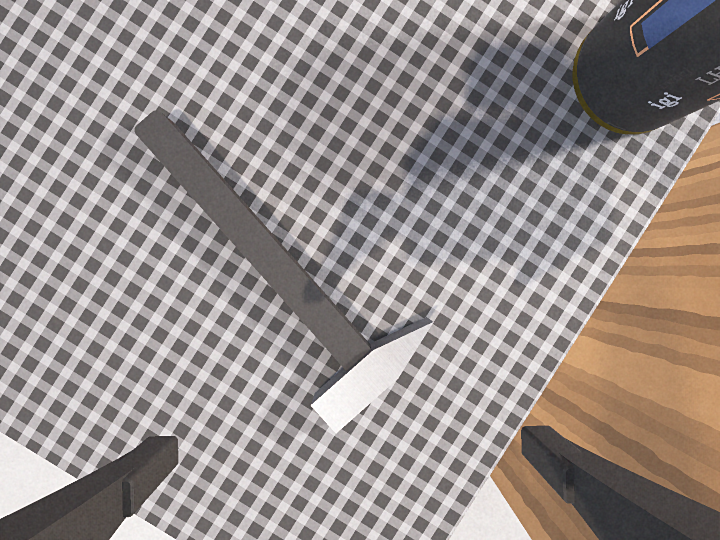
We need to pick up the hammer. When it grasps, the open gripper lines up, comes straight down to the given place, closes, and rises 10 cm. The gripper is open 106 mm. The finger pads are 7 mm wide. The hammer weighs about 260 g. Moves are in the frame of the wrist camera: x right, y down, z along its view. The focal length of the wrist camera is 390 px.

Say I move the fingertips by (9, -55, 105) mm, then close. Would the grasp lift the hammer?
No.

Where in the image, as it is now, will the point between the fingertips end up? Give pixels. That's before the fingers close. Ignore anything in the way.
(371, 269)

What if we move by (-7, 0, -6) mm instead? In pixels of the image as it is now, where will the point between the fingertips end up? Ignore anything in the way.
(325, 454)

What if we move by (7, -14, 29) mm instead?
(370, 376)
